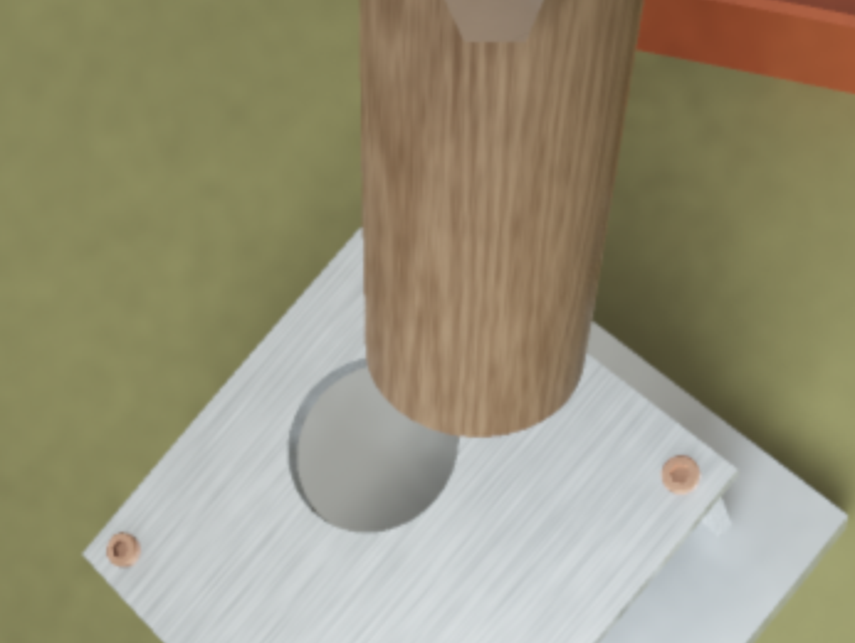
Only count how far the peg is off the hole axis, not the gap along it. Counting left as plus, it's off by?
-24.0 mm
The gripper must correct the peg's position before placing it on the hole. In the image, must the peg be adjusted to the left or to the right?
To the left
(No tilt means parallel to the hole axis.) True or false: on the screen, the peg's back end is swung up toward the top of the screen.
True
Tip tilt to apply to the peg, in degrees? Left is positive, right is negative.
-16°
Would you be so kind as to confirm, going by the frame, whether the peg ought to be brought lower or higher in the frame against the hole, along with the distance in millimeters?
Lower, 1.5 mm
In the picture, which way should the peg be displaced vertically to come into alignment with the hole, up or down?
Down
